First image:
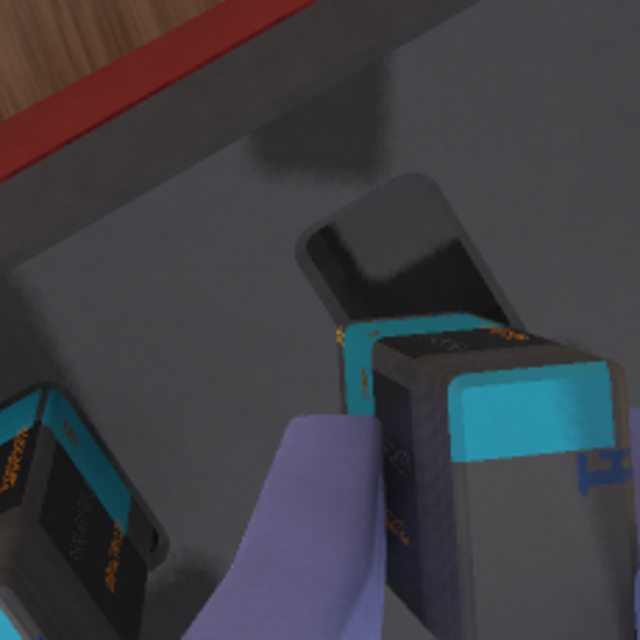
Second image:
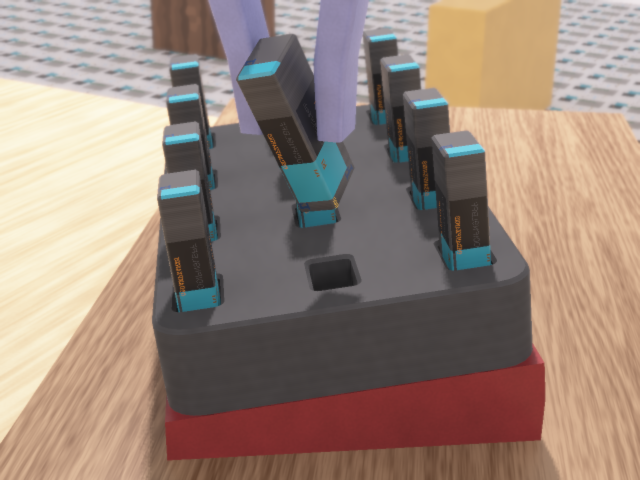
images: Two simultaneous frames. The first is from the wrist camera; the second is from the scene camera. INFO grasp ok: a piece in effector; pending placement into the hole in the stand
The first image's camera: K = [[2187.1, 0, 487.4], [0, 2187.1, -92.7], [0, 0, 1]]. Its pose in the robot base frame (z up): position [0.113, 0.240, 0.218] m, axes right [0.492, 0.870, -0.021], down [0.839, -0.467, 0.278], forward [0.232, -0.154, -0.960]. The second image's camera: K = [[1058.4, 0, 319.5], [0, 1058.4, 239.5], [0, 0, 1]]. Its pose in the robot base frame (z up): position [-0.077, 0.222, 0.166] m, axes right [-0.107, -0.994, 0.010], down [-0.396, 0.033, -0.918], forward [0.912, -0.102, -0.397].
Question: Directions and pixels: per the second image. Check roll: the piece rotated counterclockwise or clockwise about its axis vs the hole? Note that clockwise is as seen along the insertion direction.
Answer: clockwise
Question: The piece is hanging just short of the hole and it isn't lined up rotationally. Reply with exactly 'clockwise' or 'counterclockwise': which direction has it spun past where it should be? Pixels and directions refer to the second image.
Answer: clockwise
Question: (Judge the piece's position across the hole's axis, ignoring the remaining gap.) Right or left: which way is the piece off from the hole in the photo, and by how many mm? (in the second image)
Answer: Right, 2 mm
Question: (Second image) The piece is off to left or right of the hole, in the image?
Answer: Right
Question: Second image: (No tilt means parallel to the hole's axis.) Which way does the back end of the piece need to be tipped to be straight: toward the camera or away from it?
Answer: The back end needs to be tipped away from the camera.
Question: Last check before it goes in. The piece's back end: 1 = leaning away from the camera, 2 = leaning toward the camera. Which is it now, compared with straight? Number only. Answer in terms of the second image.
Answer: 2
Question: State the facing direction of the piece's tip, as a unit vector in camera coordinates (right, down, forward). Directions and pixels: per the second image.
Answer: [0.36, 0.73, 0.59]
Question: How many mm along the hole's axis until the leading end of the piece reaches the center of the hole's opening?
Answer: 24 mm
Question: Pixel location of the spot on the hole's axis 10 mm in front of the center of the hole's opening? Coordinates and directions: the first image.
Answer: [419, 343]
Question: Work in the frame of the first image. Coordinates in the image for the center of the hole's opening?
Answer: [412, 296]
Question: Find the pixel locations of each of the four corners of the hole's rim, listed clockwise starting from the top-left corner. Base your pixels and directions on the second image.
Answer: [307, 261], [349, 254], [358, 283], [314, 290]
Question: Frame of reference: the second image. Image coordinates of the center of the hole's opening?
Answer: [332, 271]
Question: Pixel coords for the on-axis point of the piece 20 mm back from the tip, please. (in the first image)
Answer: [465, 464]
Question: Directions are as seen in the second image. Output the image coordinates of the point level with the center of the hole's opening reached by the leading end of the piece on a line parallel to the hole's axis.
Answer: [338, 270]
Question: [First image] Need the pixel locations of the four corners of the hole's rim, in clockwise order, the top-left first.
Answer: [299, 245], [418, 176], [523, 347], [406, 413]
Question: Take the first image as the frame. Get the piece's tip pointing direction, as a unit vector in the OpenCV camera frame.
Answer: [-0.22, 0.11, 0.97]
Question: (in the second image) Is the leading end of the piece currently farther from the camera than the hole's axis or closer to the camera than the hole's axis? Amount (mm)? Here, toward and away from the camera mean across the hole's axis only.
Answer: 0 mm
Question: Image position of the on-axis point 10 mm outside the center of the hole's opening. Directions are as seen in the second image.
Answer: [328, 238]
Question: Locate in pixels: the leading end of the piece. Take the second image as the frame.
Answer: [328, 190]
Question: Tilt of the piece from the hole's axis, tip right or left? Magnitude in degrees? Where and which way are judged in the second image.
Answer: 15.2° right
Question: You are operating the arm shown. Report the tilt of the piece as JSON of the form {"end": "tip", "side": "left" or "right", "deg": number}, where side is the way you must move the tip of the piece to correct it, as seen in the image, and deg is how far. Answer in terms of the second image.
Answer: {"end": "tip", "side": "left", "deg": 15.2}
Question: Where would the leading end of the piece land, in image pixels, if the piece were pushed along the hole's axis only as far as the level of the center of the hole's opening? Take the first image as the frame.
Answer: [396, 307]
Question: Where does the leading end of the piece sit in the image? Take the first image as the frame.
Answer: [410, 429]
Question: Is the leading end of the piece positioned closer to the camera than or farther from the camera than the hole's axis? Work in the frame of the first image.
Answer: farther
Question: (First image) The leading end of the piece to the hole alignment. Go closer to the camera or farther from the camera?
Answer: closer
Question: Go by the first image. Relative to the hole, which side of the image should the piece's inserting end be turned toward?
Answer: Right
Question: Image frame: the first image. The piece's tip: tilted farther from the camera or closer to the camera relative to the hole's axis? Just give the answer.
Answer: farther
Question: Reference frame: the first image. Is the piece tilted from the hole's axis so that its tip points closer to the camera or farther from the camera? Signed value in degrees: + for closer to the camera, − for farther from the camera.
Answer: -17.7
